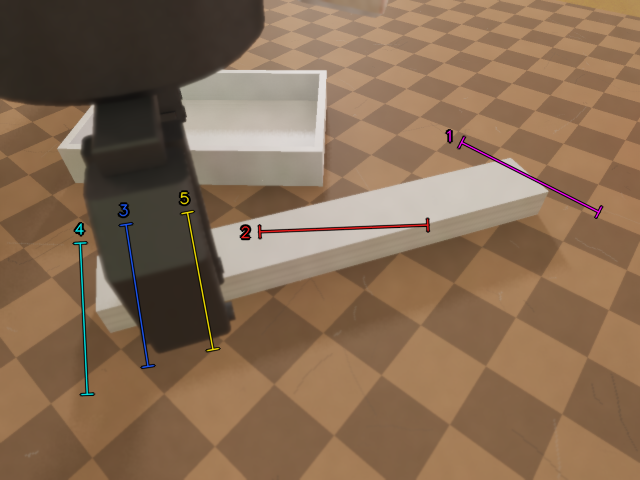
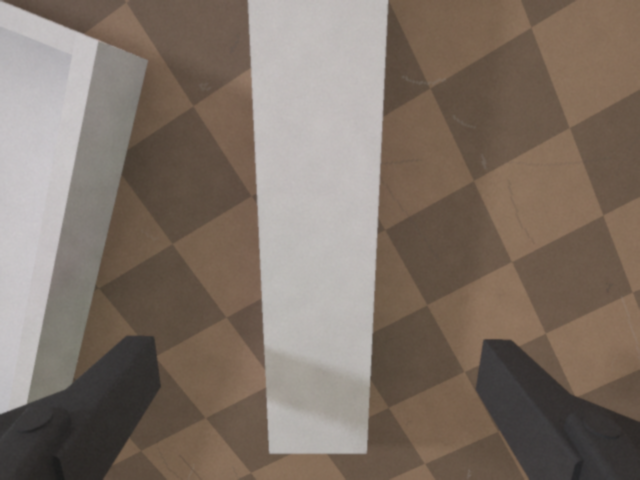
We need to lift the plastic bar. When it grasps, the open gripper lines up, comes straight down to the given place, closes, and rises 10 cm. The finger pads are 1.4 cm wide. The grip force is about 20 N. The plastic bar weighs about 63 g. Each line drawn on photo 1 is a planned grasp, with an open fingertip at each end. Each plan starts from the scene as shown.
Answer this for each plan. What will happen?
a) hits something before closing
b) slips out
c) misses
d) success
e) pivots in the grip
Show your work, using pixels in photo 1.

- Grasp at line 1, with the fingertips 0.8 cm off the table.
Open fingertips: (461, 142) and (598, 212)
Way in: clear.
The fingers overlap it by 0.6 cm from their tips.
They meet a corner or a slope.
That's too steep for friction to hold.
Answer: b

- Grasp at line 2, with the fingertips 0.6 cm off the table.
Open fingertips: (259, 231) and (427, 225)
Way in: a finger hits the plastic bar at (434, 222).
Answer: a
